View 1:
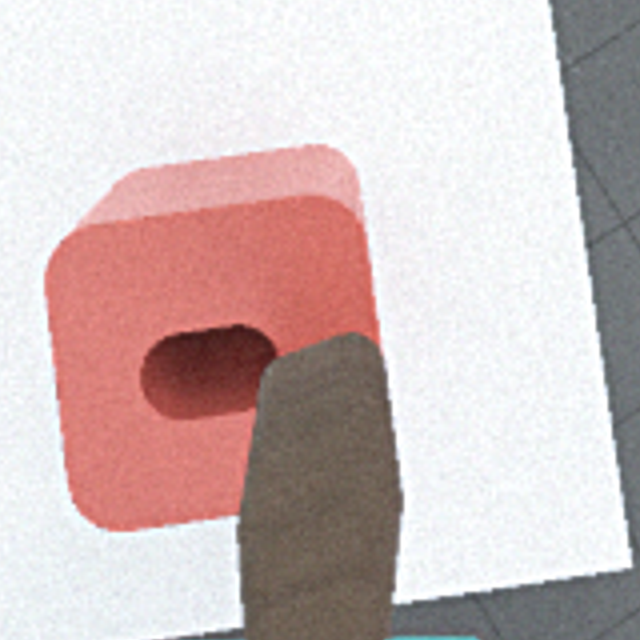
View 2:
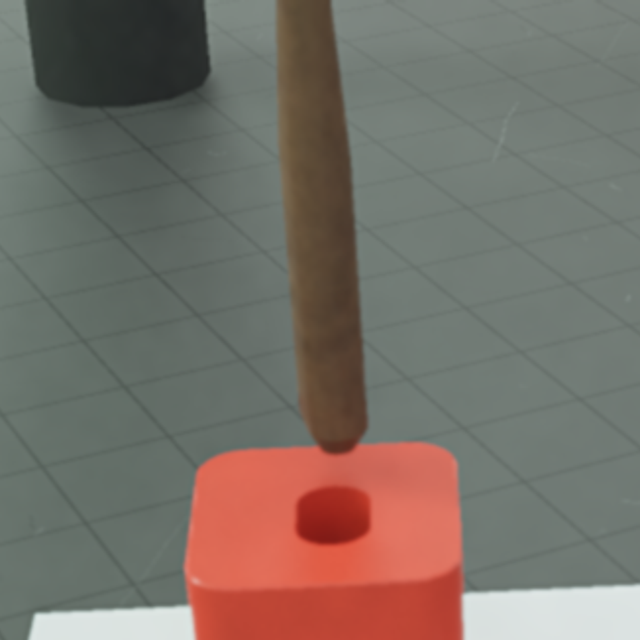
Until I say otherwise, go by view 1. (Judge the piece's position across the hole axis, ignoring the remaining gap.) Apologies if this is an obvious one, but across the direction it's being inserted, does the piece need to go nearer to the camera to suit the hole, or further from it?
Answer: further

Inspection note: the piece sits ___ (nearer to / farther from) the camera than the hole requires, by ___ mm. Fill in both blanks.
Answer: Nearer to, 3.9 mm

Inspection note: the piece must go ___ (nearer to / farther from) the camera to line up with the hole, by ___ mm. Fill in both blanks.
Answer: Farther from, 3.9 mm

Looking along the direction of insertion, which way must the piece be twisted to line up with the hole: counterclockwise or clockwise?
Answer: clockwise

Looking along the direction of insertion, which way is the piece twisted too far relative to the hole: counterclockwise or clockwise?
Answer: counterclockwise

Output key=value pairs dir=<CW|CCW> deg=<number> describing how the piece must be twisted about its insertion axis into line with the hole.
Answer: dir=CW deg=12

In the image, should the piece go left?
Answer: Yes
